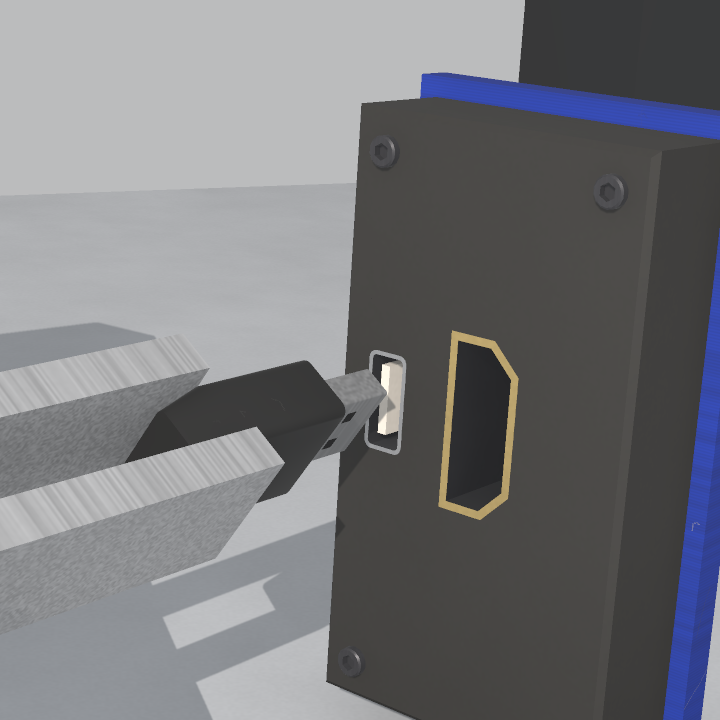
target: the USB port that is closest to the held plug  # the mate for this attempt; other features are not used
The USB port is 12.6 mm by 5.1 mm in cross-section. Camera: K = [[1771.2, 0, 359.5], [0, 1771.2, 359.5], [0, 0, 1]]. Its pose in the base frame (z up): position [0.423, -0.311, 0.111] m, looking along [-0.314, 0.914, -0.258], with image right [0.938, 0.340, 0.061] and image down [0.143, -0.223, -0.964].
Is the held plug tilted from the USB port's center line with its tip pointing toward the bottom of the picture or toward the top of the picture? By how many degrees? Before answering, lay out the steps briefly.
Tip at [356, 410]
10 mm back along its center line: [307, 424]
If it were straight, that would be at [307, 424]
The difference has a component of 0.0 px toward the bottom of the picture
At about 7.75 px/mm, that's 0.0 / 7.75 = 0.0 mm
Its back end leans asin(0.0 / 10) = 0° that way
Answer: 0 degrees

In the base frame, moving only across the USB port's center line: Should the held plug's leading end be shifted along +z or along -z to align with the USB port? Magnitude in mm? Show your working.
Move toward the bottom of the picture ≈ 0.1 mm, along [0.41, -0.14, -0.90]
Move to the far side ≈ -2.0 mm, along [-0.85, 0.30, -0.43]
z: 0.1 × -0.9 + -2.0 × -0.43 = 0.8 mm
Answer: +z, 0.8 mm

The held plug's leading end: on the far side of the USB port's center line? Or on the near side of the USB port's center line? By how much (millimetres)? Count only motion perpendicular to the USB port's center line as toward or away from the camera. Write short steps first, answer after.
Tip at [356, 410], USB port at [385, 402]
Gap along the axis ≈ 3.8 mm
Pushed straight in, it lands at [374, 404]
Its miss has a component of 11.1 px to the far side
Scale that way ≈ 5.64 px/mm
Offset = 11.1 / 5.64 = 2.0 mm
Answer: far side, 2.0 mm

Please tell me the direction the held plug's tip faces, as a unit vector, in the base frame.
[0.33, 0.94, 0.00]

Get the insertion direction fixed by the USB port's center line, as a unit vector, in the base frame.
[0.33, 0.94, 0.00]

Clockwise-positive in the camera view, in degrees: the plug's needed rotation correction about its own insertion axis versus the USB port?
-35°

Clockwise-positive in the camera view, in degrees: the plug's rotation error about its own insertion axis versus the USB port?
35°

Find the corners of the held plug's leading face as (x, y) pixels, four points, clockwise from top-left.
[368, 367], [389, 392], [344, 451], [325, 426]

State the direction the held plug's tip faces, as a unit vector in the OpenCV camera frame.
[0.63, -0.16, 0.76]

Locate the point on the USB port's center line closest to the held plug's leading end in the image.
[367, 407]
